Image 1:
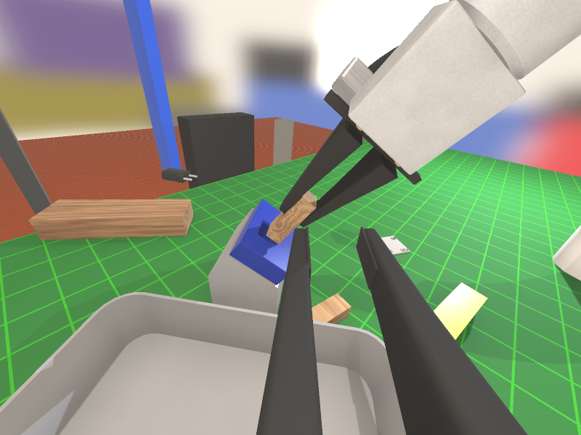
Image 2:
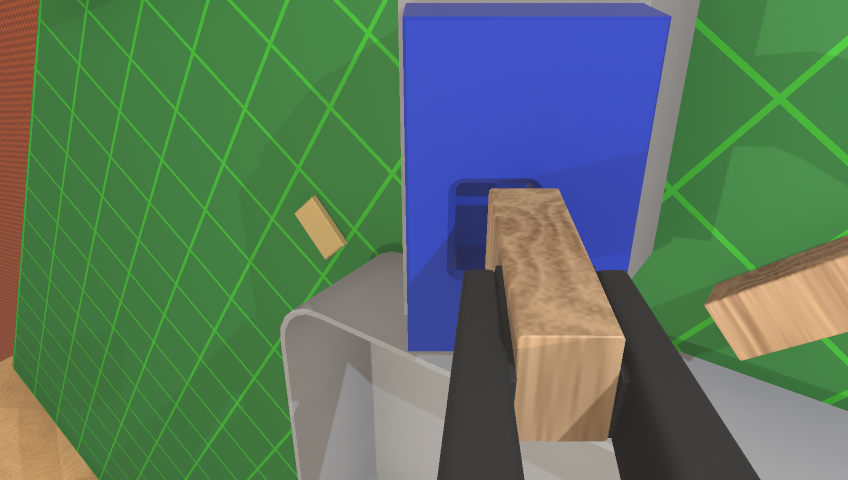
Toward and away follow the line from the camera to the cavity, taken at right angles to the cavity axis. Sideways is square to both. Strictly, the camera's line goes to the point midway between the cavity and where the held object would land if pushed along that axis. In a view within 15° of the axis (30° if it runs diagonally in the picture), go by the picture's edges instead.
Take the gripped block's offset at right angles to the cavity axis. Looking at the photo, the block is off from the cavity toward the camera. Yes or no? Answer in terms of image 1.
No
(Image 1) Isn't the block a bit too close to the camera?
No
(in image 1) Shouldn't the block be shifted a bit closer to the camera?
Yes
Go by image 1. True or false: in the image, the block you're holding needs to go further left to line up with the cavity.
True
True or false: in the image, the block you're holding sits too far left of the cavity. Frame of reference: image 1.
False
